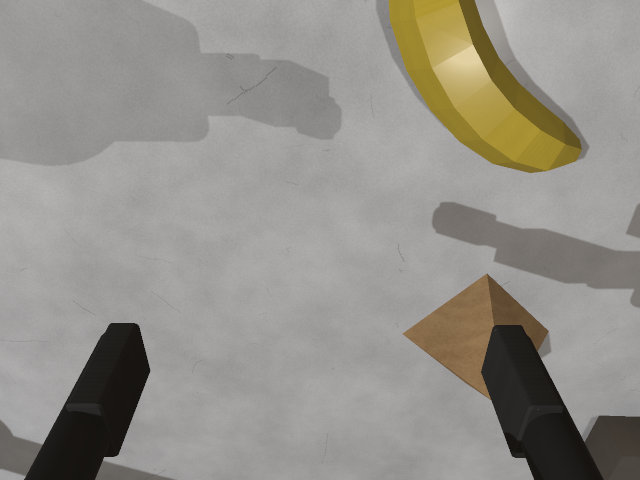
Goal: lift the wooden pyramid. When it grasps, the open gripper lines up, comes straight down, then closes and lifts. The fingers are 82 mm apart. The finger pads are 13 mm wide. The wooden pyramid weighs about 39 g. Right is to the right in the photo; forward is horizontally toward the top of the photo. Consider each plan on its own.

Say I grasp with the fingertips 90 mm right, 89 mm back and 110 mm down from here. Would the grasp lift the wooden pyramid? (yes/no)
no

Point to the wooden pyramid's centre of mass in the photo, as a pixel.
(481, 349)

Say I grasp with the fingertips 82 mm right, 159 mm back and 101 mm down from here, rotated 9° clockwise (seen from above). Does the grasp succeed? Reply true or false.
false
